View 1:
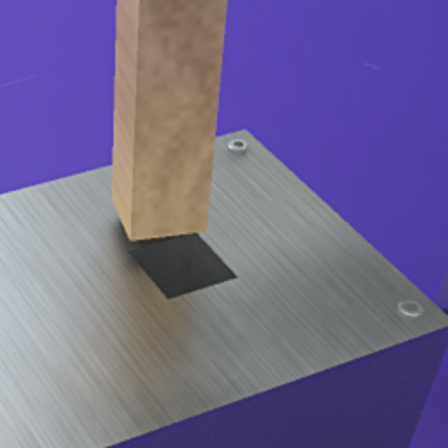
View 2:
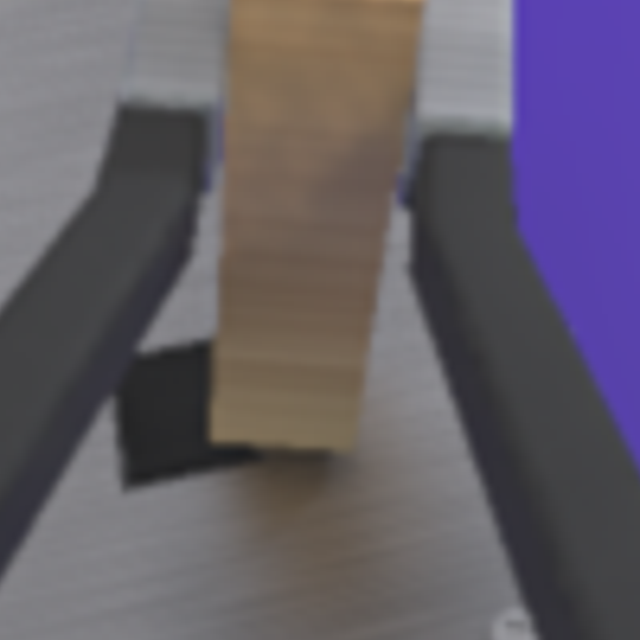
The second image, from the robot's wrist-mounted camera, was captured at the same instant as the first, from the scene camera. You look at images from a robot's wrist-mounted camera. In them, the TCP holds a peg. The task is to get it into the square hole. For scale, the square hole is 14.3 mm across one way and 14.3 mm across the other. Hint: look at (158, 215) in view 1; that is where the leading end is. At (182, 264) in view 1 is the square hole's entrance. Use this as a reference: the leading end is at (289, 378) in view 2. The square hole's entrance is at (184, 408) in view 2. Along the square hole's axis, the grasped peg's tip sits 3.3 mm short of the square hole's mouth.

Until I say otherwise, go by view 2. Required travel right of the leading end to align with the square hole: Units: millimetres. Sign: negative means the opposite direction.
-11
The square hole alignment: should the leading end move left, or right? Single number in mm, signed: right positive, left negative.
-11
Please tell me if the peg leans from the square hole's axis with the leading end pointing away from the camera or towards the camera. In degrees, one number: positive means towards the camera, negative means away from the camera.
0
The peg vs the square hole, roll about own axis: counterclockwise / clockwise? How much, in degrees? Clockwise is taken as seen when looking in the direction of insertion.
clockwise, 15°
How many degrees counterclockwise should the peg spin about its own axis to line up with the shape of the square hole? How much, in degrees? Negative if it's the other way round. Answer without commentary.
+15
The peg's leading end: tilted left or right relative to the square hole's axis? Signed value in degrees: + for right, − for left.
-5
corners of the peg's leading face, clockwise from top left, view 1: (111, 199), (185, 191), (206, 231), (130, 240)
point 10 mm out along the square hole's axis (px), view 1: (189, 219)
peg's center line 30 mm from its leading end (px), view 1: (167, 59)
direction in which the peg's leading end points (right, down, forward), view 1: [0.02, 0.75, 0.66]
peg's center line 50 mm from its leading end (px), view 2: (319, 76)
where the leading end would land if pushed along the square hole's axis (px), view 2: (290, 394)
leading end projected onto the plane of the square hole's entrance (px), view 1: (156, 229)
